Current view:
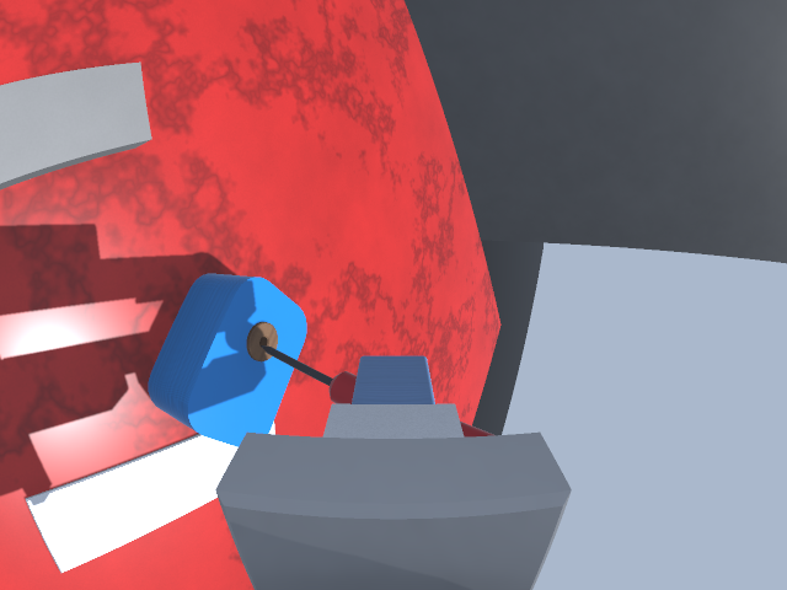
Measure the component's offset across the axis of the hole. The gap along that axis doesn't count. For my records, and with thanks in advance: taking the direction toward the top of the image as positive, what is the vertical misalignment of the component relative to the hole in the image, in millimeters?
-1.6 mm
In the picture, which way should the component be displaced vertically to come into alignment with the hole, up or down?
Up
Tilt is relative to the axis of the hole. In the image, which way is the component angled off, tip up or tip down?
Tip up
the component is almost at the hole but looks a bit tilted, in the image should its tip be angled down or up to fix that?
its tip should be angled down.
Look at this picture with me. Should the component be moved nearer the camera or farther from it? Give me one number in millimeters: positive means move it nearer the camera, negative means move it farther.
-1.5 mm
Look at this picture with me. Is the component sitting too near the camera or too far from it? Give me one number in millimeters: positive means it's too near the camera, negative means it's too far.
+1.5 mm
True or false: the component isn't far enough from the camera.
True
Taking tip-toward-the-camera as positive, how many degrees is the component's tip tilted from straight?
6 degrees
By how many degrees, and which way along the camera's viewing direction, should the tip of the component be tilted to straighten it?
6° away from the camera
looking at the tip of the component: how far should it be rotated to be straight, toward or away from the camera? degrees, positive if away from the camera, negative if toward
+6°
